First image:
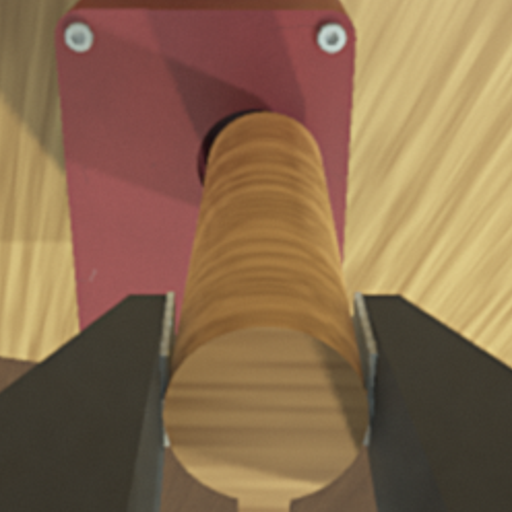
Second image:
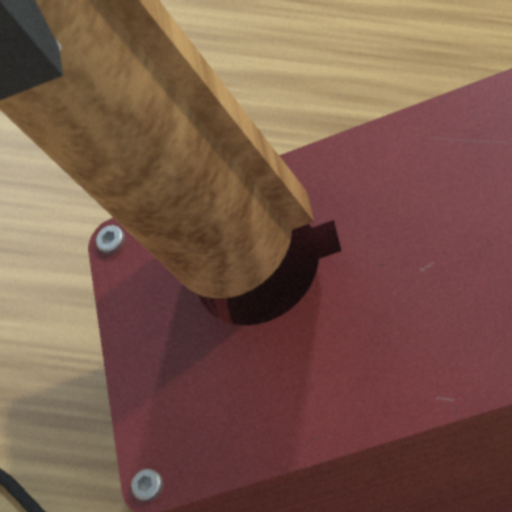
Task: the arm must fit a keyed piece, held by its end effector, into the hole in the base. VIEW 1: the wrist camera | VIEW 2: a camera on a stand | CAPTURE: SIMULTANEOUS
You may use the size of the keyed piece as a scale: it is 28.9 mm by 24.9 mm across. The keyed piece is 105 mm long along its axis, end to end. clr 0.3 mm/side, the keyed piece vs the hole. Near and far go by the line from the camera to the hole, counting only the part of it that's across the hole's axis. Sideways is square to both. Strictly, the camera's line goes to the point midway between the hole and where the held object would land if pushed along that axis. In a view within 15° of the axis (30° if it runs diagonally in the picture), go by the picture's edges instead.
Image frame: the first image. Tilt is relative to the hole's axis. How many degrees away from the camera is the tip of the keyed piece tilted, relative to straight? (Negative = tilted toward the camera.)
2°

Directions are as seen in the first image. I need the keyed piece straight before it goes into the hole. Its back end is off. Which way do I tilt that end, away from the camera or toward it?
Away from the camera.

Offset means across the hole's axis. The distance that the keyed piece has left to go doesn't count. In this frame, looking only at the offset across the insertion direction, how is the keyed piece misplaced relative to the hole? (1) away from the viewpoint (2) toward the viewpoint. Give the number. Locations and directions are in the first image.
2

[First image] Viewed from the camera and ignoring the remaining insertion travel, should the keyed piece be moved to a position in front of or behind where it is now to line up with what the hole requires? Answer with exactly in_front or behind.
behind

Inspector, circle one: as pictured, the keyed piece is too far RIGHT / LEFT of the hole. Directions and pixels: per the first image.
Right

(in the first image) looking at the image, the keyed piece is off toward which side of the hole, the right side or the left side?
the right side
